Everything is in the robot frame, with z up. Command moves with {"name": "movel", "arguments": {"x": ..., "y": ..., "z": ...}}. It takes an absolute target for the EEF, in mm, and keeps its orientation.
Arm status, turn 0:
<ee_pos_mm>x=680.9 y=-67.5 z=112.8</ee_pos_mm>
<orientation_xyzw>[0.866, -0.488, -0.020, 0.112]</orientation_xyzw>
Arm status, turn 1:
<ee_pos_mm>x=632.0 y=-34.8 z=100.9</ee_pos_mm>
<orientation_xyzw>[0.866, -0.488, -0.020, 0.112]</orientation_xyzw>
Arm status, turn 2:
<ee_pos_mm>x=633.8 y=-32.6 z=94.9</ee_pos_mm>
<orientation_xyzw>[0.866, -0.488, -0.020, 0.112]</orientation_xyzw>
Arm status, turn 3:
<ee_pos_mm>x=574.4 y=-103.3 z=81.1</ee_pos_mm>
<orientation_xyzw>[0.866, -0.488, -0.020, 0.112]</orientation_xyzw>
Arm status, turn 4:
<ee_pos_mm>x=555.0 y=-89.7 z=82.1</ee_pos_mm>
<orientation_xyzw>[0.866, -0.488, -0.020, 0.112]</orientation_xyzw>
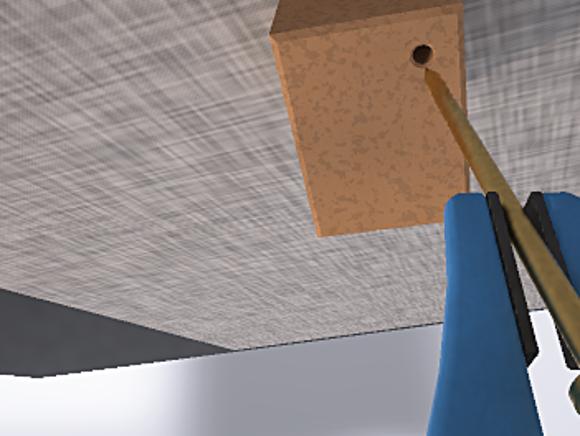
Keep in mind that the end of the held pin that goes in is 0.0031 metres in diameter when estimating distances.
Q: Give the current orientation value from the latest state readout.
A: [0.866, -0.488, -0.020, 0.112]
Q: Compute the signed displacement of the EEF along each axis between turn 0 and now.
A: x=-125.9 y=-22.2 z=-30.7
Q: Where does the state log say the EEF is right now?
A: x=555.0 y=-89.7 z=82.1
